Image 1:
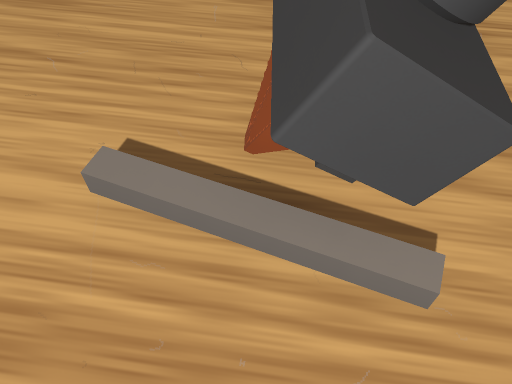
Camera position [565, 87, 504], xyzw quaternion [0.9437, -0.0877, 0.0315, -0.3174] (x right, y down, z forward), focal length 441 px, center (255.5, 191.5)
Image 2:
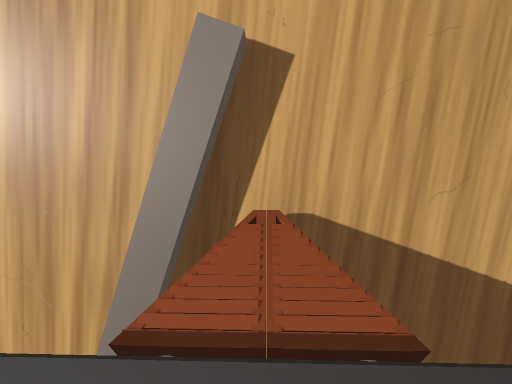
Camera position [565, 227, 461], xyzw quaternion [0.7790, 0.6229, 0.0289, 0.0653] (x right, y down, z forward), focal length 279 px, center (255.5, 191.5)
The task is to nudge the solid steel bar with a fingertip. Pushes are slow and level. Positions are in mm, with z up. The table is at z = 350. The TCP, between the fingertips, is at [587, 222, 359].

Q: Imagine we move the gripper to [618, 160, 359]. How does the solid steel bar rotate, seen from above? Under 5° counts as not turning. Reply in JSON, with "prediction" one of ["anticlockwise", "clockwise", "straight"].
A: {"prediction": "clockwise"}

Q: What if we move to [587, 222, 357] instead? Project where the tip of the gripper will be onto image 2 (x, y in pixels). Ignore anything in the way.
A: [266, 213]
